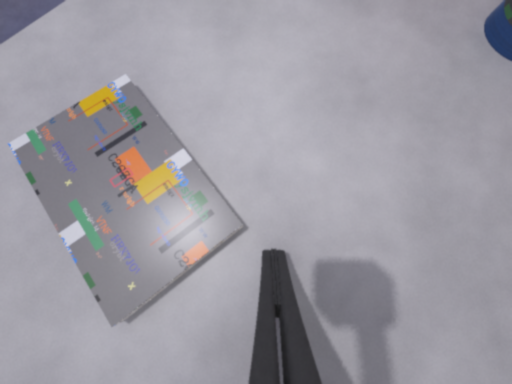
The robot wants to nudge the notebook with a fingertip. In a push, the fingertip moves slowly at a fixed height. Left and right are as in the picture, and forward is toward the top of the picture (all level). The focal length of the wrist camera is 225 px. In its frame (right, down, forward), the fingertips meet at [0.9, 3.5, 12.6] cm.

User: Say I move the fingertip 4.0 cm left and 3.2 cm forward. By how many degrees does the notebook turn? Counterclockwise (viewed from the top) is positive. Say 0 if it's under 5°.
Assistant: 7
